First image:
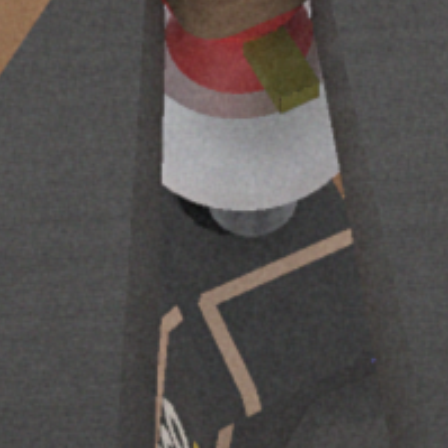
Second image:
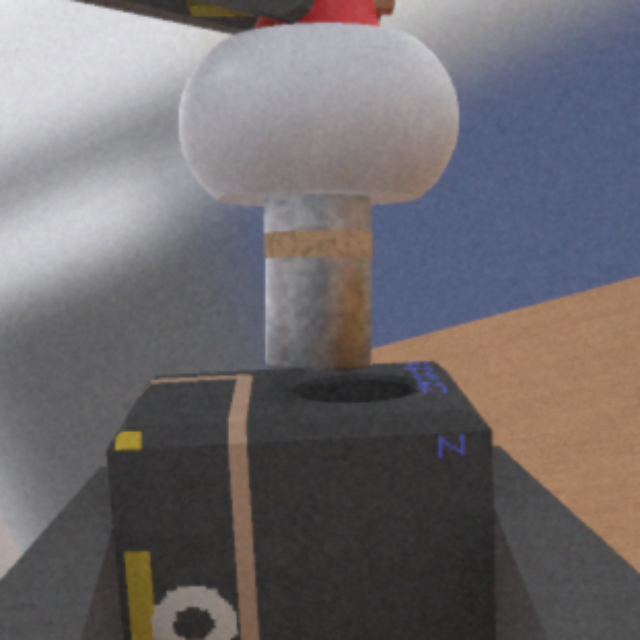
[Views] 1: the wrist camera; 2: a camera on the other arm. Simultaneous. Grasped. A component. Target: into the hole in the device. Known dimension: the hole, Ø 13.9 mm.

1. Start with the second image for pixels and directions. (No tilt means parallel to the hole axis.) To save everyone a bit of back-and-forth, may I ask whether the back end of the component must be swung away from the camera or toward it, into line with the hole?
Toward
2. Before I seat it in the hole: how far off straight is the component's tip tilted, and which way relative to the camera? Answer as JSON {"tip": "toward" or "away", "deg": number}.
{"tip": "toward", "deg": 7}
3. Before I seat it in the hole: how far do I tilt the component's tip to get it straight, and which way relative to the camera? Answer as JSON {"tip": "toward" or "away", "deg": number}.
{"tip": "away", "deg": 7}
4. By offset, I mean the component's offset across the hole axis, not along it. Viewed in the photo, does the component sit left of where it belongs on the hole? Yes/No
Yes
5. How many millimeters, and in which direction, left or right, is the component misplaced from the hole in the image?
4 mm, left
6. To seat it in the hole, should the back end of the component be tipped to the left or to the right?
left
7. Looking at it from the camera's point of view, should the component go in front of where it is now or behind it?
behind
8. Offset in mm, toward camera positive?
2 mm
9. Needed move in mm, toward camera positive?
-2 mm
